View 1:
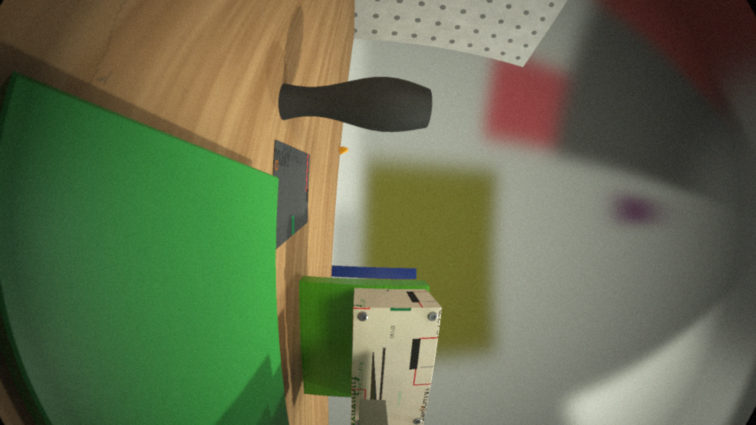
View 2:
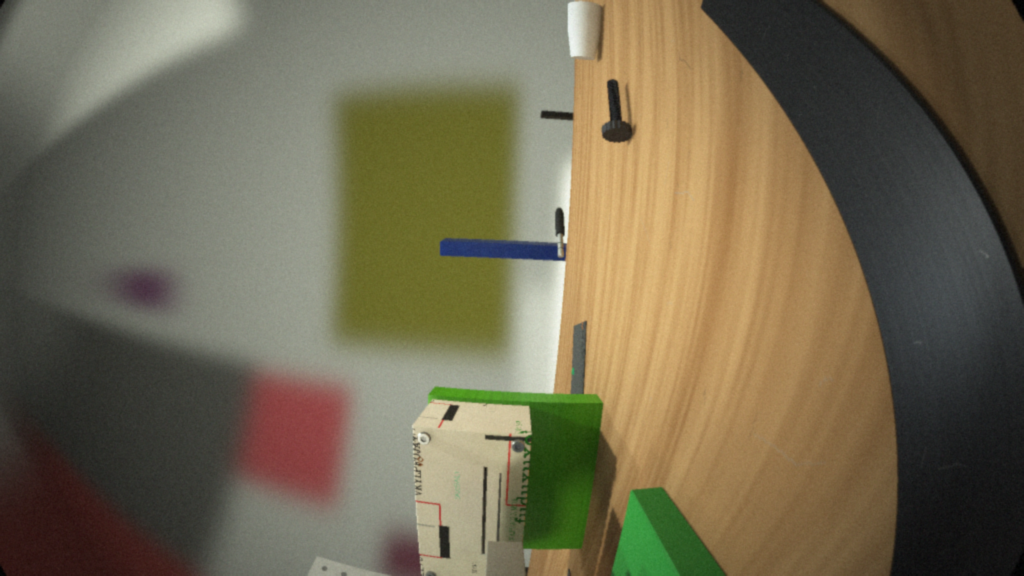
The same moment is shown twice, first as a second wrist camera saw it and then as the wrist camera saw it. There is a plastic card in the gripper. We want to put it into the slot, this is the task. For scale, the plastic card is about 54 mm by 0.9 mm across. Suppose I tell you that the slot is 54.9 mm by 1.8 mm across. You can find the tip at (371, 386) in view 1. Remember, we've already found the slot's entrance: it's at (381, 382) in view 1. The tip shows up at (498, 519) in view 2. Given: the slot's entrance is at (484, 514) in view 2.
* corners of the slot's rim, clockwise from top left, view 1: (382, 348), (385, 348), (380, 410), (378, 410)
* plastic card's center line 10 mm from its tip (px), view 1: (371, 395)
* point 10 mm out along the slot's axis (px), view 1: (383, 391)
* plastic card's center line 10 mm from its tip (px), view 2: (497, 531)
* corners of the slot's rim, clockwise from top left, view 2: (483, 467), (487, 468), (484, 553), (481, 552)
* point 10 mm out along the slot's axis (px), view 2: (482, 526)
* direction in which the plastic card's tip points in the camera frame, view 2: [0.00, -0.02, 1.00]
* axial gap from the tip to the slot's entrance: 3.9 mm
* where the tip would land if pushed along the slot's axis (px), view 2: (498, 514)
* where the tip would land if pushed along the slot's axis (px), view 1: (371, 382)
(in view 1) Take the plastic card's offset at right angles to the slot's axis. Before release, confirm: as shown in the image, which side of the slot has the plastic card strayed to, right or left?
Left
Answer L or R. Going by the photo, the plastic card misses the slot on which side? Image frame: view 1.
L
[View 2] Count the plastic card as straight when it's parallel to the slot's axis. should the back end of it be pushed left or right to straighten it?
left
